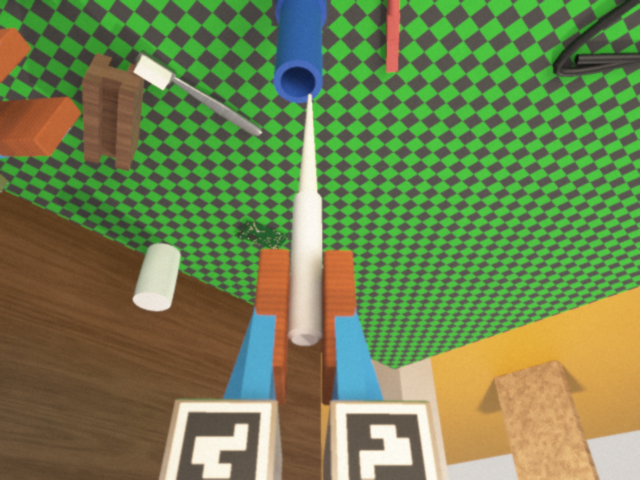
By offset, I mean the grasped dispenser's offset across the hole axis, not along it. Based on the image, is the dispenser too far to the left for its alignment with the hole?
No
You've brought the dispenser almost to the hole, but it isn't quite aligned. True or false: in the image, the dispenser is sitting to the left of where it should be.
False
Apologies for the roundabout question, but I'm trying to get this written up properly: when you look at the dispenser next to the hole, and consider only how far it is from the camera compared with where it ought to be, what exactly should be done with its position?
Move it farther from the camera
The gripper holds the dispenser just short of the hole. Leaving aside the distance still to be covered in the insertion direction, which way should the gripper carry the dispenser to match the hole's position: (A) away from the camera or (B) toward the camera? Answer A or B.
A
